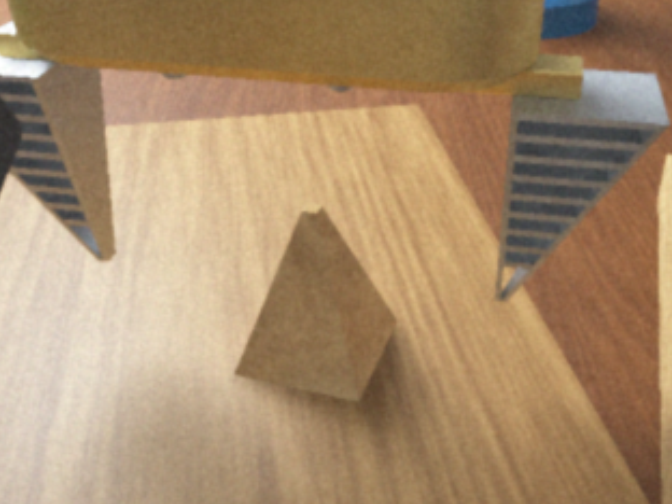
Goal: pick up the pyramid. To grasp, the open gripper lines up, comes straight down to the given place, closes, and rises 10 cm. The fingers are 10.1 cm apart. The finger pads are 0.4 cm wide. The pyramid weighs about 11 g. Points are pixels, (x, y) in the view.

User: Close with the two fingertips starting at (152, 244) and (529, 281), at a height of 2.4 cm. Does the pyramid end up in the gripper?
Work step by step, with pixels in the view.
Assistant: Way in: clear.
The fingers overlap it by 1.4 cm from their tips.
Width at the pads: 1.7 cm
Once gripped, the pads press on it about 20° from head-on.
Weight: about 11 g
Center of mass: (317, 310), 0.6 cm horizontally from the middle of where it's gripped
The pads can hold that.
Answer: Yes.
